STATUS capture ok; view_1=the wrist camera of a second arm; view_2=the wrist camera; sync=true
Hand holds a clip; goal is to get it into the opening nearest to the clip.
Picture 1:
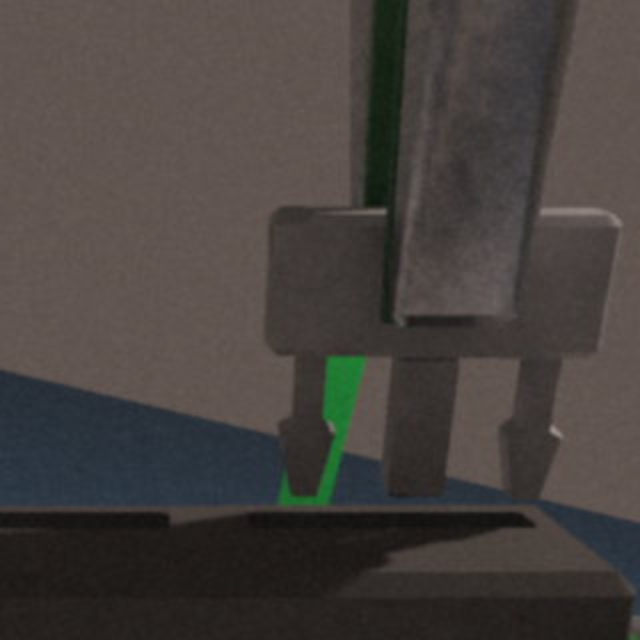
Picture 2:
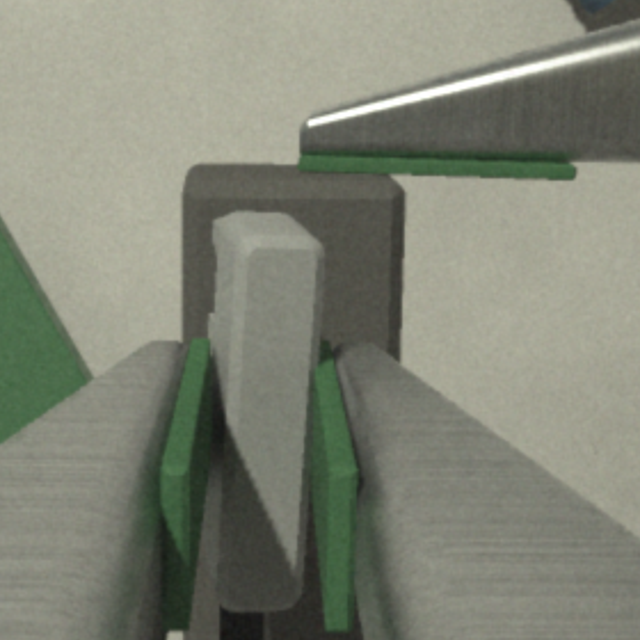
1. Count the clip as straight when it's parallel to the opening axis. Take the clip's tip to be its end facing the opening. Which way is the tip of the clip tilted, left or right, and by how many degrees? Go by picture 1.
Left, 1.5 degrees
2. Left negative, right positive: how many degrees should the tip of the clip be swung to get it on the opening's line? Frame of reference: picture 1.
1.5°
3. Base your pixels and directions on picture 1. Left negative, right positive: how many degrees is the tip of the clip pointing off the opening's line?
-1.5°
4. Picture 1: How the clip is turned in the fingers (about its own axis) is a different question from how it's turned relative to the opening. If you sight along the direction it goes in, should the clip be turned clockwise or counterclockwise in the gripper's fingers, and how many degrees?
Counterclockwise, 2.9 degrees
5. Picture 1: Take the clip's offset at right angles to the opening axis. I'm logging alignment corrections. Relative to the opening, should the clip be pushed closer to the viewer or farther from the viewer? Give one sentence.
It should be pushed closer to the viewer.
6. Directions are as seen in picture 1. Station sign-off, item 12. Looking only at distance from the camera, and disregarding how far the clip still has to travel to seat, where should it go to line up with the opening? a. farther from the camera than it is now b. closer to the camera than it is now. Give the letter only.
b
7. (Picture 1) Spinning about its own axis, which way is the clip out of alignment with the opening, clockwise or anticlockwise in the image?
It's out clockwise.
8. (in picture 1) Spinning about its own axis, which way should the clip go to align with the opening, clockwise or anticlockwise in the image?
It should go anticlockwise.
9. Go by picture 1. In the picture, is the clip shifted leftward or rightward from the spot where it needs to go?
It's shifted rightward.
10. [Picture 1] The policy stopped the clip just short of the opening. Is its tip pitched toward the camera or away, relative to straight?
Its tip is pitched away from the camera.
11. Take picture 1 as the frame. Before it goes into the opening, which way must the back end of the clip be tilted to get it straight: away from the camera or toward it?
The back end must be tilted 6.2° away from the camera.
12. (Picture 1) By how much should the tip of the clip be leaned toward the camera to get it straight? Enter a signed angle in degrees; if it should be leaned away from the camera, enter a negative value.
6.2°
